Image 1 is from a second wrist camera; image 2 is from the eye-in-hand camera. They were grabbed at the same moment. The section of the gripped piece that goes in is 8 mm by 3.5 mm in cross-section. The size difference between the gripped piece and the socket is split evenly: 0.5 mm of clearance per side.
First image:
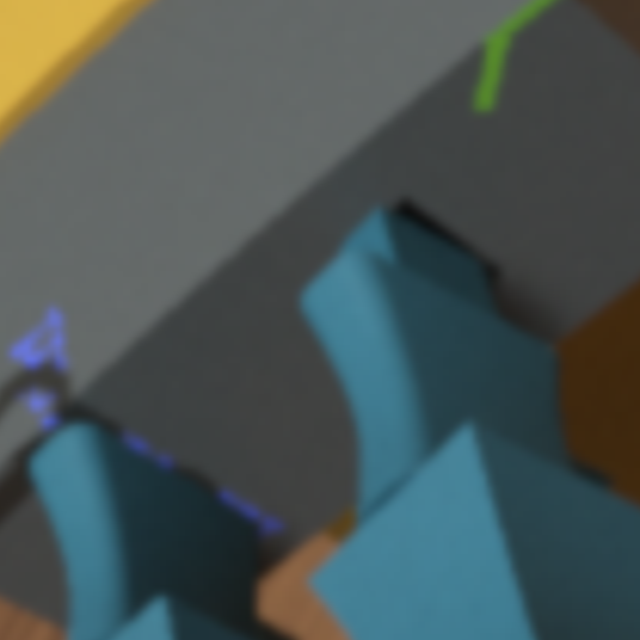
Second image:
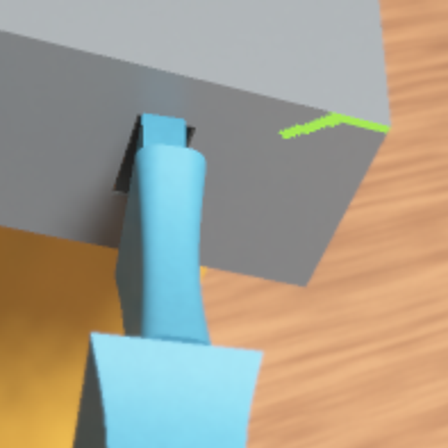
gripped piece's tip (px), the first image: (410, 251)
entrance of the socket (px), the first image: (427, 261)
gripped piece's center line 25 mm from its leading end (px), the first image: (497, 549)
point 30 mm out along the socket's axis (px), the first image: (538, 624)
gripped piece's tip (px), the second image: (156, 149)
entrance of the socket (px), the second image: (152, 161)
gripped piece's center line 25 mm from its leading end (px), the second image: (162, 400)
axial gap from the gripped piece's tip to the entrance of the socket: 0 mm
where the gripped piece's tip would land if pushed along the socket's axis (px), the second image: (156, 148)
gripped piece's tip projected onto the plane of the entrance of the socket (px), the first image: (409, 249)

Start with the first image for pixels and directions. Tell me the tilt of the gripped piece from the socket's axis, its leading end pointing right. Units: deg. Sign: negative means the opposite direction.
0

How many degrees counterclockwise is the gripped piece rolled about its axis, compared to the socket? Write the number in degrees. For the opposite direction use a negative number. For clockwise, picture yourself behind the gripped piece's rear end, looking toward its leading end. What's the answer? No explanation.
7

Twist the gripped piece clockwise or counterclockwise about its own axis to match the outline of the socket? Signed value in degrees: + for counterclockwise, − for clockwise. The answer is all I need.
-7

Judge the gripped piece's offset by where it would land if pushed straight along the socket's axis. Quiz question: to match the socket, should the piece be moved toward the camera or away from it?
Away from it

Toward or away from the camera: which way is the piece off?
Toward the camera

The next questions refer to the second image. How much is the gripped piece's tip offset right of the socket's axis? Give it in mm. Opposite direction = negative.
0

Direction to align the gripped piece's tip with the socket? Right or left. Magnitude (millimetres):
0 mm
